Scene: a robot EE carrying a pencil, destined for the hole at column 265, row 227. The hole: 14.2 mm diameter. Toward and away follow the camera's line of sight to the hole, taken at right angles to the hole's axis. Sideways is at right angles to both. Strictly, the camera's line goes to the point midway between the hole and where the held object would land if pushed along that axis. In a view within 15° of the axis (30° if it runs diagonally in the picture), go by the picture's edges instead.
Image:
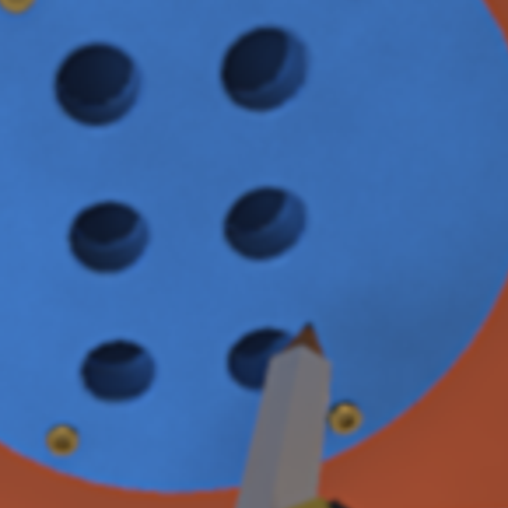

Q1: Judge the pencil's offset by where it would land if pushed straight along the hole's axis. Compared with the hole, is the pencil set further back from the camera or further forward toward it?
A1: Further back
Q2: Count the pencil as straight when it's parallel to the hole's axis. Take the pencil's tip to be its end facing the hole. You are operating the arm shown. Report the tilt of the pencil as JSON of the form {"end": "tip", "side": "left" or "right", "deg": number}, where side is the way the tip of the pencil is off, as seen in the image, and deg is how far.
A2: {"end": "tip", "side": "right", "deg": 15.7}
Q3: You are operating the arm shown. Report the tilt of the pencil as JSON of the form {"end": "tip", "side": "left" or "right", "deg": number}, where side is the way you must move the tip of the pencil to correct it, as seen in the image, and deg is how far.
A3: {"end": "tip", "side": "left", "deg": 15.7}
